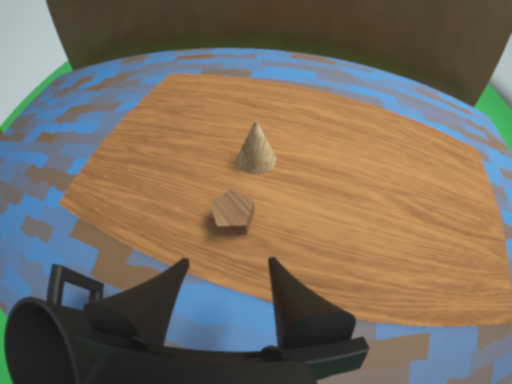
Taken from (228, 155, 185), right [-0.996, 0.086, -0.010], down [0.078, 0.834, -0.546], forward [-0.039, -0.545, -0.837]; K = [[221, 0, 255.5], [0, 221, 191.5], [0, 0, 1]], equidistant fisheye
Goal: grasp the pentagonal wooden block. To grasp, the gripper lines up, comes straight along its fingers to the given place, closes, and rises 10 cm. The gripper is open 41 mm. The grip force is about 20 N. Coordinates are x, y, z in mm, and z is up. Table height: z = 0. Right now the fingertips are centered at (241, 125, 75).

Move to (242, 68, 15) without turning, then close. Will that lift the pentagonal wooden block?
Yes

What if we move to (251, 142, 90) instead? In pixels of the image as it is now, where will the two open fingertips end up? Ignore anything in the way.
(158, 289) and (249, 292)

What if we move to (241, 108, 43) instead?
(203, 251) and (263, 249)

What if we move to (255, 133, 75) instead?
(164, 277) and (242, 279)

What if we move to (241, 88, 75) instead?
(192, 202) and (260, 200)

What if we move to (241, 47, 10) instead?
(212, 199) and (255, 197)

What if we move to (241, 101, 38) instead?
(204, 244) and (262, 243)

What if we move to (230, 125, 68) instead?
(211, 265) and (286, 263)

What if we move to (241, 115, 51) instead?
(200, 258) and (264, 257)
